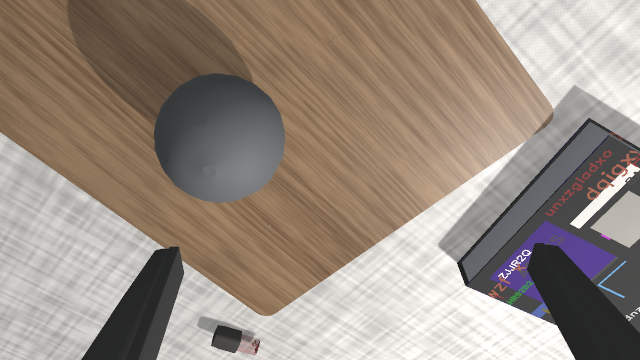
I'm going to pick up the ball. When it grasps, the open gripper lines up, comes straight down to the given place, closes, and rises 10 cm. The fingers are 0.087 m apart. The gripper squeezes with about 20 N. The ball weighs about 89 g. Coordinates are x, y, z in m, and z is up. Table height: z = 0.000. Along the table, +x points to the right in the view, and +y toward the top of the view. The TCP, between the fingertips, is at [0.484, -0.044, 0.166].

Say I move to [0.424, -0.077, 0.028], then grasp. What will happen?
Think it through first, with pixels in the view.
Open fingertips: [134, 131] and [301, 130]
Their height above the table: 0.028 m
Way in: clear.
The fingers overlap it by 0.038 m from their tips.
Width at the pads: 0.065 m
Once gripped, the pads press on it head-on.
Weight: about 89 g
Center of mass: [221, 138], 0.002 m horizontally from the middle of where it's gripped
The pads can hold that.
Answer: It's held firmly, and lifts cleanly.
